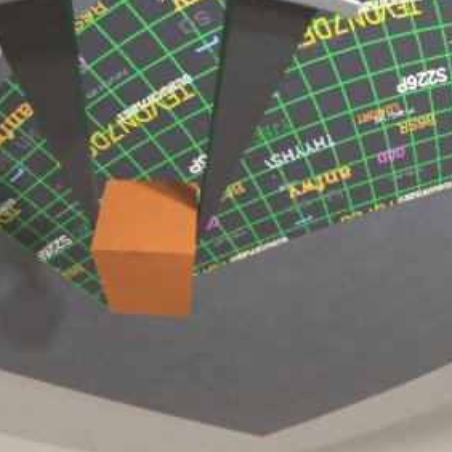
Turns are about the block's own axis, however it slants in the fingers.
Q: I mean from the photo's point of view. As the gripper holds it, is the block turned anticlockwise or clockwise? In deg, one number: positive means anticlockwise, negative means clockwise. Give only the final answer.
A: -6
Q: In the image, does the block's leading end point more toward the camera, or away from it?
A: Away
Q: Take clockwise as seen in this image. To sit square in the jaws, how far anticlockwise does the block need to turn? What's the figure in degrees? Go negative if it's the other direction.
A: 6
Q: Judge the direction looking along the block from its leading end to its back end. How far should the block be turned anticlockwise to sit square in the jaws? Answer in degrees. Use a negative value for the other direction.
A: -6
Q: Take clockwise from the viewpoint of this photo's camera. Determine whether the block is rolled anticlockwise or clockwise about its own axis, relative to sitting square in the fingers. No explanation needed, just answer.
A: Clockwise
